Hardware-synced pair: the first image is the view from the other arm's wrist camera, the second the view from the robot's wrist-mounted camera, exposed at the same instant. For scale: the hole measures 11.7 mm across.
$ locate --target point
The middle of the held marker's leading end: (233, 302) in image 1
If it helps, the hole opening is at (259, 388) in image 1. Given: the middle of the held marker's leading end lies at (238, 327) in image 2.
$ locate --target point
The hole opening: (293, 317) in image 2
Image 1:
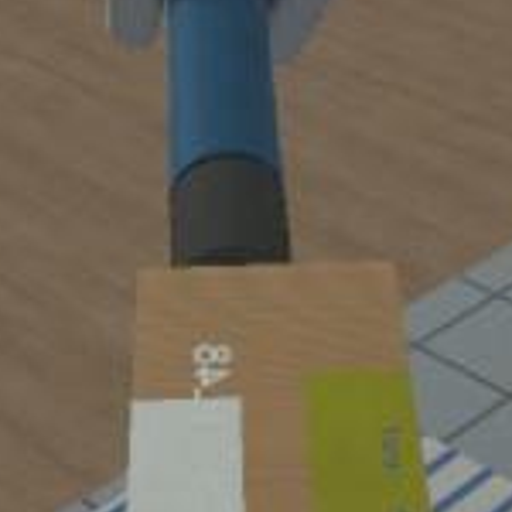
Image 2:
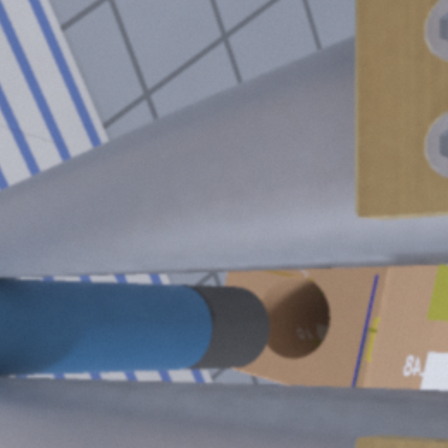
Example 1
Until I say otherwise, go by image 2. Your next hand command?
Tilt the held marker's back end 2° away from the camera, pivoting on its leading end. Move the held marker 1.8 mm up in the image and 1.0 mm toward the camera. Then push it straight in.
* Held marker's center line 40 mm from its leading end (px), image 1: (218, 41)
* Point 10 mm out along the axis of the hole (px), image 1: (255, 306)
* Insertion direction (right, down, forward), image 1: [0.04, 0.42, -0.91]
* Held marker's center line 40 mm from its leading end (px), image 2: (41, 327)
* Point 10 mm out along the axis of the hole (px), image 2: (251, 315)
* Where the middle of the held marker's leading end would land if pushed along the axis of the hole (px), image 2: (286, 329)
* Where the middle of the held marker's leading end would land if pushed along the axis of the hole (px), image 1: (236, 395)
